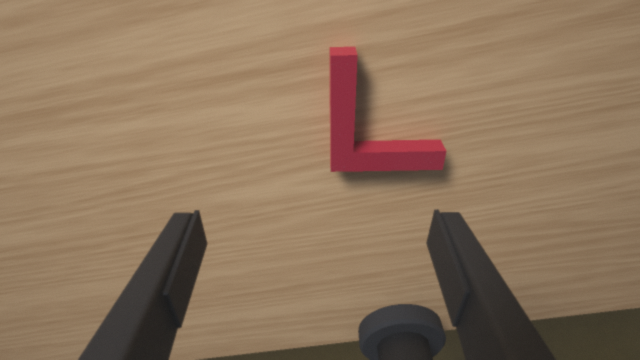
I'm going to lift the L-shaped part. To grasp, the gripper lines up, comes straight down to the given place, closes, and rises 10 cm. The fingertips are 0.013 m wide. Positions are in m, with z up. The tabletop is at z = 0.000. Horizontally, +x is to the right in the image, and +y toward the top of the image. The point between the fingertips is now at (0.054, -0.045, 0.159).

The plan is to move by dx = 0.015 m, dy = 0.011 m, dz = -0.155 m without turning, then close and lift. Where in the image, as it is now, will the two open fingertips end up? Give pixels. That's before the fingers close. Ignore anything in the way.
(289, 25) and (394, 25)

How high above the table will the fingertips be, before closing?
0.004 m

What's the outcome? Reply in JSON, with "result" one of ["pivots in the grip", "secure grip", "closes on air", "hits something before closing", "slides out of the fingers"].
{"result": "closes on air"}

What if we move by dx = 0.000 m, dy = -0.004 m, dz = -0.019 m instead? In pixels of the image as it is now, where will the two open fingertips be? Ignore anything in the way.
(220, 194) and (413, 194)

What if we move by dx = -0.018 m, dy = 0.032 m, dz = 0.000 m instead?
(92, 118) and (371, 118)
